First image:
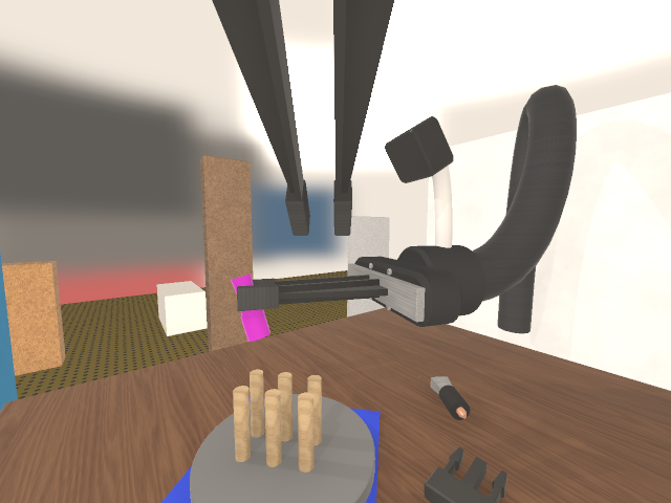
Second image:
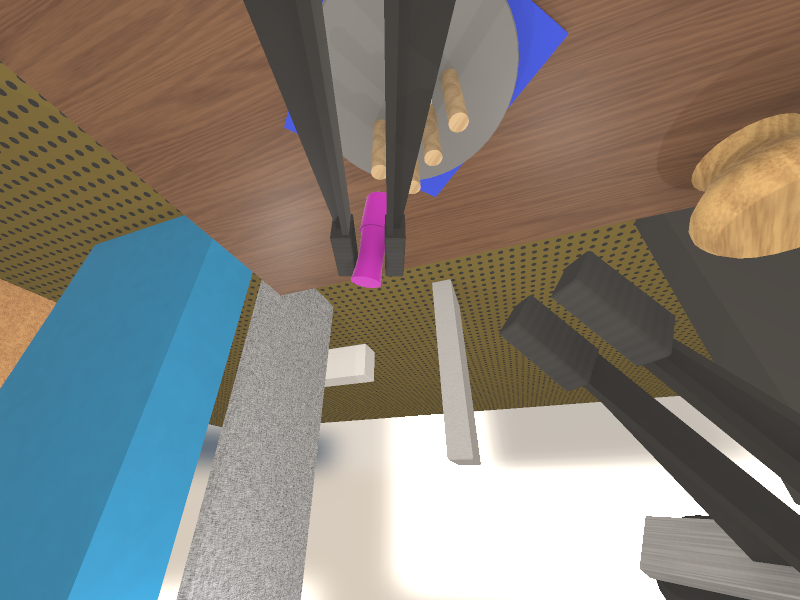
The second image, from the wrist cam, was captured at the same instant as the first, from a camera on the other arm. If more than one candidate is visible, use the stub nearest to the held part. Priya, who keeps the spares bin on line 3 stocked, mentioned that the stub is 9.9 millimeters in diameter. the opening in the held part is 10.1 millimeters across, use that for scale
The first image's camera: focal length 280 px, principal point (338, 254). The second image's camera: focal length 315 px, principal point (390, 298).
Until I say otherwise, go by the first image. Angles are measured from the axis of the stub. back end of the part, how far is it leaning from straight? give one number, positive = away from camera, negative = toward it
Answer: +9°

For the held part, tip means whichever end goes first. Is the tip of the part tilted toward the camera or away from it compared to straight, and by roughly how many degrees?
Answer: Toward the camera, 9°

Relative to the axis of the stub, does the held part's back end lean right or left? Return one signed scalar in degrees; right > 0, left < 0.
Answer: -15

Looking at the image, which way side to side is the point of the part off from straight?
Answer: Right

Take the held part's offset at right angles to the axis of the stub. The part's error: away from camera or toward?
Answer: Toward the camera.

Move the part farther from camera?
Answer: Yes
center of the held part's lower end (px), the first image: (259, 337)
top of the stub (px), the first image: (256, 372)
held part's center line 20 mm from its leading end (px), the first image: (251, 310)
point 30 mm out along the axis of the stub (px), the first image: (255, 333)
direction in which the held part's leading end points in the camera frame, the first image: [0.29, 0.96, 0.02]
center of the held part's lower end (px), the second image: (382, 201)
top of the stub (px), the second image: (379, 172)
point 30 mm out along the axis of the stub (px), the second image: (378, 208)
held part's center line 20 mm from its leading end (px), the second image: (375, 235)
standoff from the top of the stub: 27.5 mm
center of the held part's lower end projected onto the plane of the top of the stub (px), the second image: (382, 168)
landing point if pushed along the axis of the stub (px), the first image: (260, 373)

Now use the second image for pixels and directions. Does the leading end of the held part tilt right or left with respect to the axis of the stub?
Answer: right

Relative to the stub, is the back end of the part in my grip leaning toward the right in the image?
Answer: No
